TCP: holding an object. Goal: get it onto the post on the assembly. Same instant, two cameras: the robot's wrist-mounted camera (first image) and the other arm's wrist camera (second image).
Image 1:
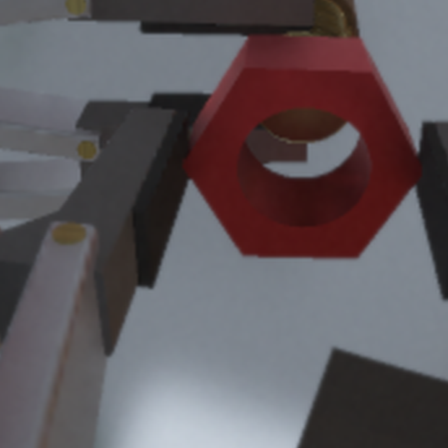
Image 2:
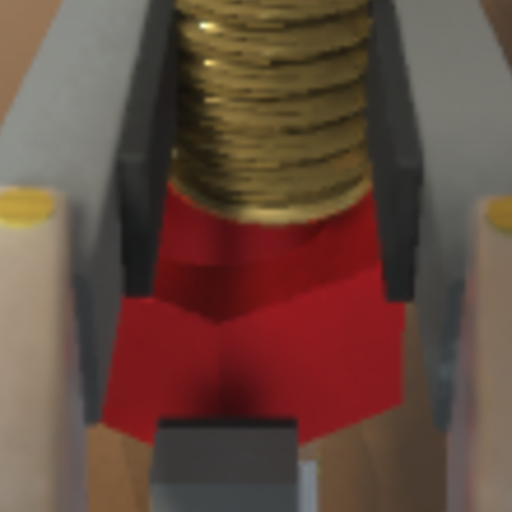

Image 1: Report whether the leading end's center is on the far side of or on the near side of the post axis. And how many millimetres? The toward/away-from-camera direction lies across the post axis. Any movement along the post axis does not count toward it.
5.0 mm to the far side
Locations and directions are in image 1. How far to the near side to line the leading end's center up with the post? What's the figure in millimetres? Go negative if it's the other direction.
5.0
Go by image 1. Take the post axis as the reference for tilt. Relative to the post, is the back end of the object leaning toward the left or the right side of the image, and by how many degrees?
Toward the right side, 2 degrees
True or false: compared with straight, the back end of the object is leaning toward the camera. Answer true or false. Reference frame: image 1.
true
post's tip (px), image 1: (302, 95)
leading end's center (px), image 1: (301, 125)
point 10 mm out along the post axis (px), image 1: (301, 116)
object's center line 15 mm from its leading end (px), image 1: (303, 157)
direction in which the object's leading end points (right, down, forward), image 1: [-0.04, -0.32, 0.95]
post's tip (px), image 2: (269, 175)
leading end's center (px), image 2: (224, 204)
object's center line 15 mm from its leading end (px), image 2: (229, 312)
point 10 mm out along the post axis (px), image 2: (268, 253)
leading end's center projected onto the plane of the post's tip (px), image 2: (224, 174)
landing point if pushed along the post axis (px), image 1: (302, 117)
